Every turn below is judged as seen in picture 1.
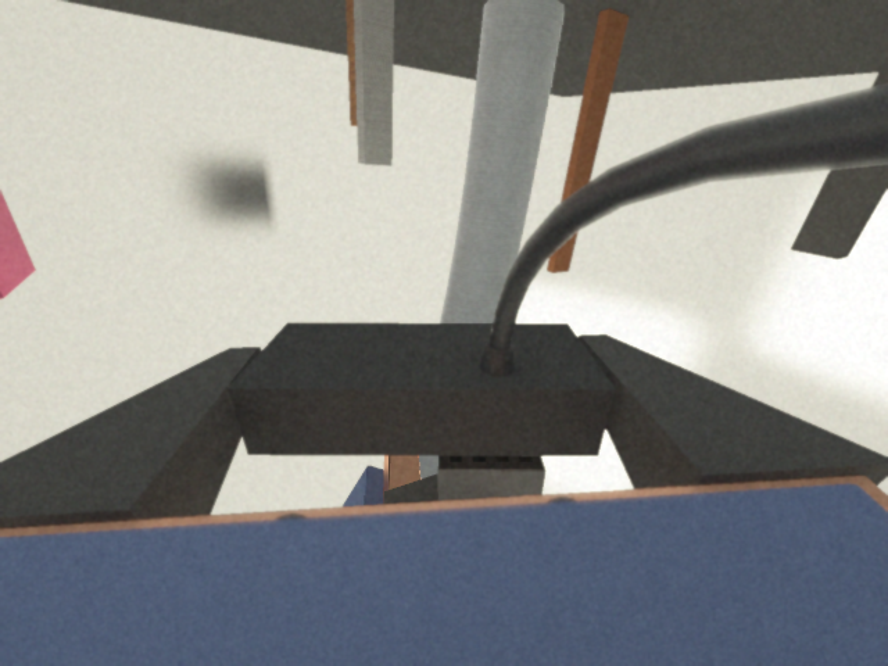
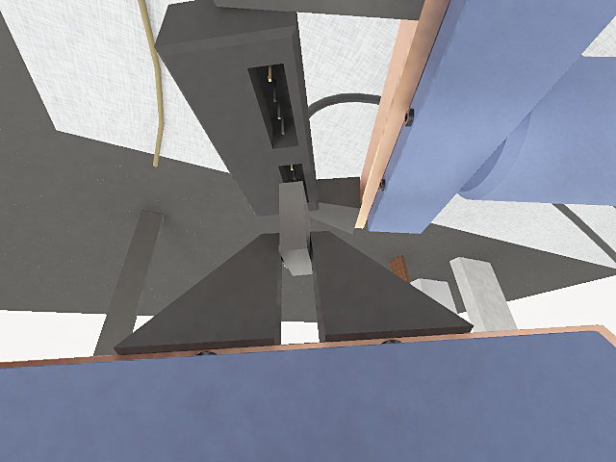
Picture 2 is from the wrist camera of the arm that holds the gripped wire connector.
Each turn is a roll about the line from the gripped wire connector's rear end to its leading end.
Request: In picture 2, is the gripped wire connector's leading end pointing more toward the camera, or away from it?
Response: away
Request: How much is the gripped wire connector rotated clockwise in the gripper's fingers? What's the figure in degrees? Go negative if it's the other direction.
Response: 7
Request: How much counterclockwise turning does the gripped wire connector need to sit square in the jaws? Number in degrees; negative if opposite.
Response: 7
